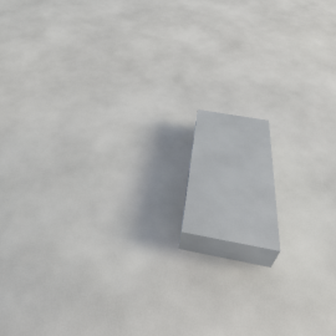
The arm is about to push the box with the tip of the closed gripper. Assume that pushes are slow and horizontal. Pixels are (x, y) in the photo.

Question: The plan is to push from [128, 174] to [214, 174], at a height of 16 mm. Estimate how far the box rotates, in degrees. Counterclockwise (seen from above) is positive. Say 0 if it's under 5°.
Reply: 0
